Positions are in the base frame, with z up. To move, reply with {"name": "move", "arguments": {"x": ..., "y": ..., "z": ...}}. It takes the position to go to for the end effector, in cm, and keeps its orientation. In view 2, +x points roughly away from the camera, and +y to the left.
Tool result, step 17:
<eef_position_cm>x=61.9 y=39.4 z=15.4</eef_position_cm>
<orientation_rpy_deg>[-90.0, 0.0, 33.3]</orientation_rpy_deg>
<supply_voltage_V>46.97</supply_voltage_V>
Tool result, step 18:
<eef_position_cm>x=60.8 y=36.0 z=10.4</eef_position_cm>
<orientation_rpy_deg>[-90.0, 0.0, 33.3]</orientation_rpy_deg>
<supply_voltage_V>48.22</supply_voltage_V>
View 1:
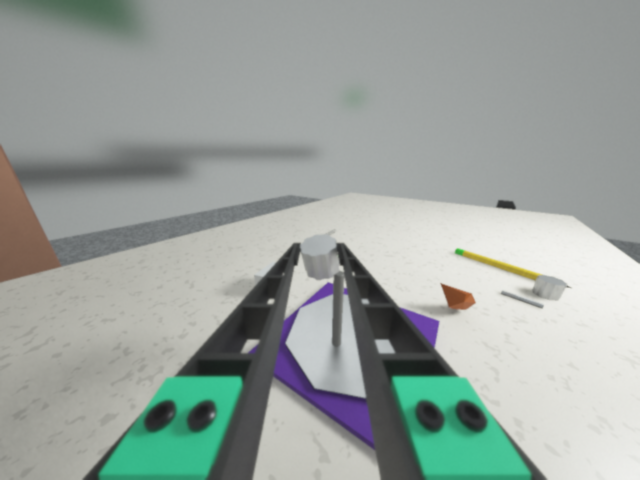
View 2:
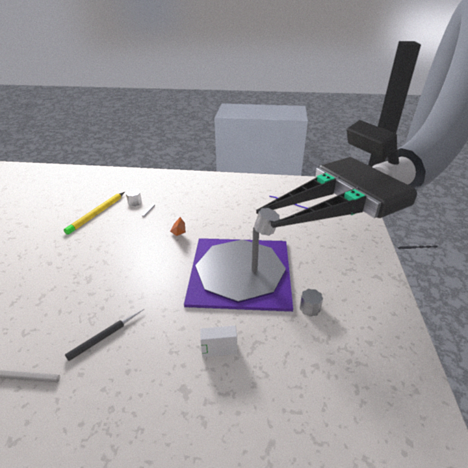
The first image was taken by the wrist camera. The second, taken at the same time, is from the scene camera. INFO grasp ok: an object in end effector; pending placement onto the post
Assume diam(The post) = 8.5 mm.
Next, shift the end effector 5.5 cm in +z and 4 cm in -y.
{"name": "move", "arguments": {"x": 60.8, "y": 32.0, "z": 15.9}}
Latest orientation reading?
[-90.0, 0.0, 33.3]
